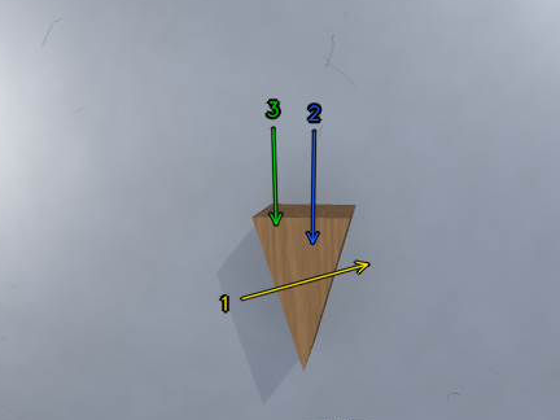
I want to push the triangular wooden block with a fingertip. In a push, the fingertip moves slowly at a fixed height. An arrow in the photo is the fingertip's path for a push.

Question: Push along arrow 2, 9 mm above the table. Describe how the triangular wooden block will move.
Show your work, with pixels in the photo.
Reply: The push goes from [314, 130] to [312, 242].
In the photo, it goes mostly down.
The center of mass is at [308, 260]. Projected to the push's height, it's at [312, 254].
The push's line passes through the center of mass.
Pushing down, through the center of mass, slides it with almost no turn.
Answer: It slides along with almost no turn.
